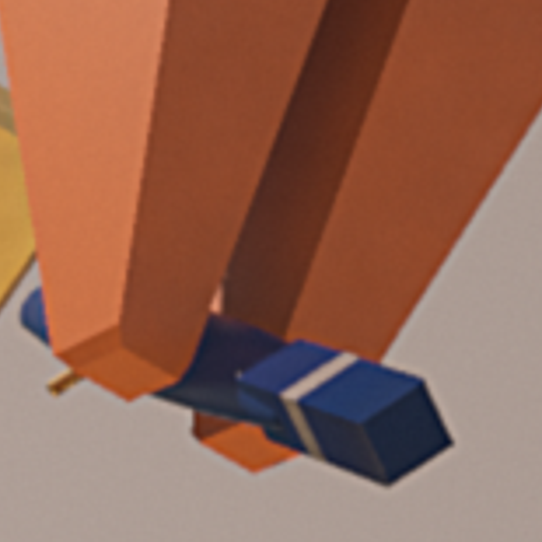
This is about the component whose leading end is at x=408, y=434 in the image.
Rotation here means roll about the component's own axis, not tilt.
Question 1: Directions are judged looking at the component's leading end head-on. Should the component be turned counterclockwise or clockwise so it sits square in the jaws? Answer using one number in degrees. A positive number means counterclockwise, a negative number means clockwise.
30

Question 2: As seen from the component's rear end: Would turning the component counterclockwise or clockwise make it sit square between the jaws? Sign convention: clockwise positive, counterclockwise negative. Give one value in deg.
30

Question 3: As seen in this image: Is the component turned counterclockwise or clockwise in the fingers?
Clockwise

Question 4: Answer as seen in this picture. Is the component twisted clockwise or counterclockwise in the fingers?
Clockwise

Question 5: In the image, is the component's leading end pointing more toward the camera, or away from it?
Toward
